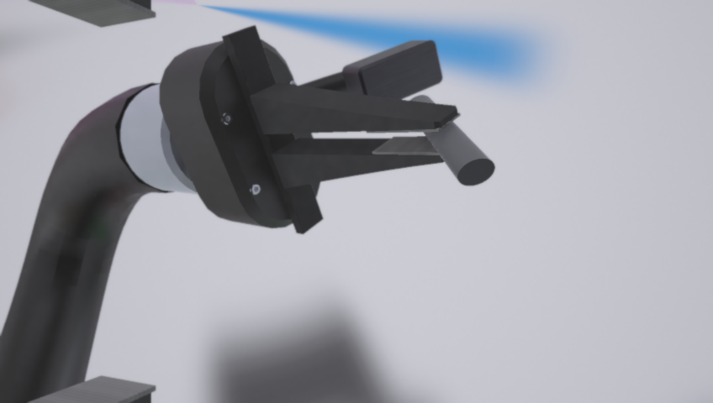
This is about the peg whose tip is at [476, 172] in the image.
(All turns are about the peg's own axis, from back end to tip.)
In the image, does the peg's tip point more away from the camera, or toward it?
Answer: toward

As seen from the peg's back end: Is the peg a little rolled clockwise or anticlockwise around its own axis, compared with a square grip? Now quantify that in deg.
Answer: 6° clockwise

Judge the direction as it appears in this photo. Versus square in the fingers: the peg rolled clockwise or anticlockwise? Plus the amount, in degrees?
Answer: 6° anticlockwise

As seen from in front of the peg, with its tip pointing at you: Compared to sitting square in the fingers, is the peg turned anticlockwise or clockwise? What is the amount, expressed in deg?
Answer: 6° anticlockwise

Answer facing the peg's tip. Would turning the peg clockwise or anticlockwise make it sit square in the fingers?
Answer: clockwise
